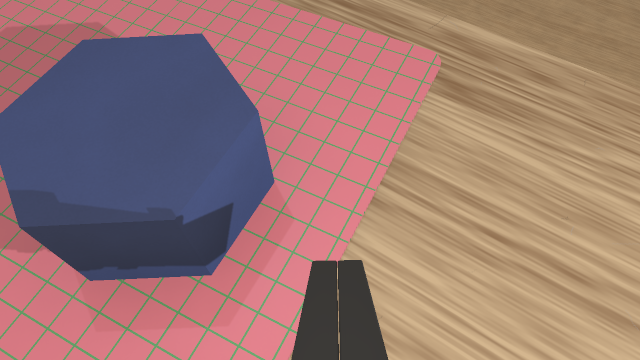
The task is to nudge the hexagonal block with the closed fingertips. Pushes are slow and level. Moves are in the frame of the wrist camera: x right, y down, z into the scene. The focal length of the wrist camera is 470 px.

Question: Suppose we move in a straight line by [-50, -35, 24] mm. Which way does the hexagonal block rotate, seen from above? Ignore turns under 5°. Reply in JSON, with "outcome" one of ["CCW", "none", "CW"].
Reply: {"outcome": "none"}

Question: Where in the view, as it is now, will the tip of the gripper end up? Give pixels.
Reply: [178, 167]

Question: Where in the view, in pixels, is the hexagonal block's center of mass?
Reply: [146, 156]

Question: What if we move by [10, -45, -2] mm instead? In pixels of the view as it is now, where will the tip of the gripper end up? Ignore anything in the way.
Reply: [374, 123]

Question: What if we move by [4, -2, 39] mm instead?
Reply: [346, 260]
